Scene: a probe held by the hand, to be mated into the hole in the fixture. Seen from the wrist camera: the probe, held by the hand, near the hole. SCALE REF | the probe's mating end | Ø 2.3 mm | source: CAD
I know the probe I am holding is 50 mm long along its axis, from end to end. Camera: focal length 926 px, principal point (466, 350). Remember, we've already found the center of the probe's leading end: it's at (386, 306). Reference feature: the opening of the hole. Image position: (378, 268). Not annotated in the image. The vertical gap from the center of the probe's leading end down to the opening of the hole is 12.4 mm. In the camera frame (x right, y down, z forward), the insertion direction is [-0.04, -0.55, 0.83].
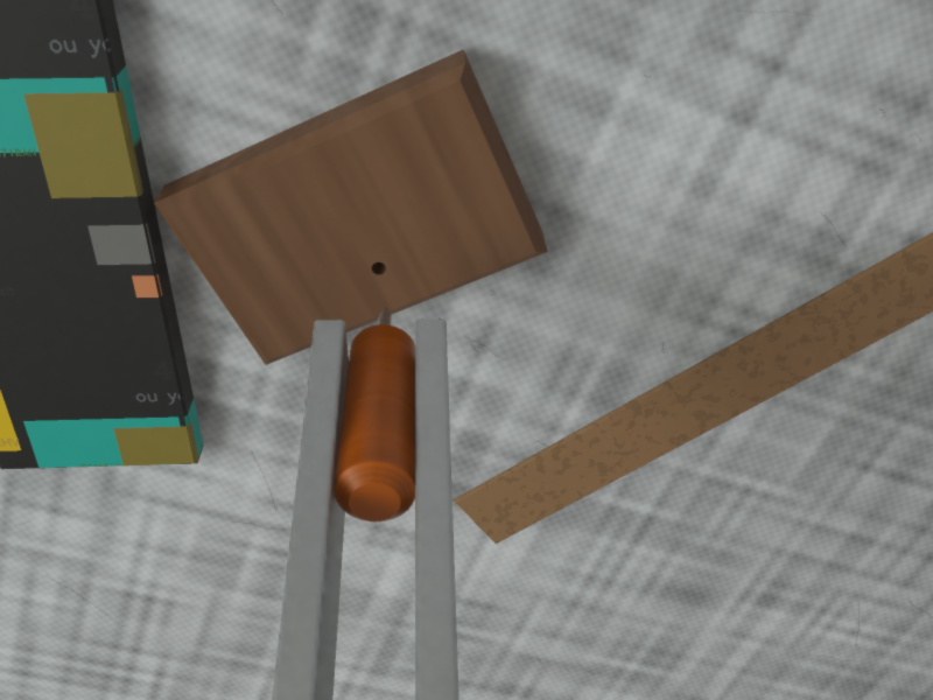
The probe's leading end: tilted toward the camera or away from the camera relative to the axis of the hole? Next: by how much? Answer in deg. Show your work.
If it were straight, the probe would be seen about 31° from end-on
It's seen about 31° from end-on
Its rear end leans 31 - 31 = 0°
Answer: 0°
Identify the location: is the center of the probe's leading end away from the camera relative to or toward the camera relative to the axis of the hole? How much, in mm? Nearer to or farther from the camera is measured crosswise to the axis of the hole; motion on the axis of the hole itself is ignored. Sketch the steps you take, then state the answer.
Leading end at (386, 306), hole at (378, 268)
Gap along the axis ≈ 12.4 mm
Pushed straight in, it lands at (388, 272)
Its miss has a component of 3.5 px away from the camera
Scale that way ≈ 4.7 px/mm
Offset = 3.5 / 4.7 = 0.7 mm
Answer: Away, 0.7 mm
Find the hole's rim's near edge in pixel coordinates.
(379, 262)
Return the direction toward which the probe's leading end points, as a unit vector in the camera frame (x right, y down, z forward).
[-0.04, -0.55, 0.83]
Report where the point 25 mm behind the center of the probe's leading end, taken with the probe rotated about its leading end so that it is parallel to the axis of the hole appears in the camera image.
(381, 390)
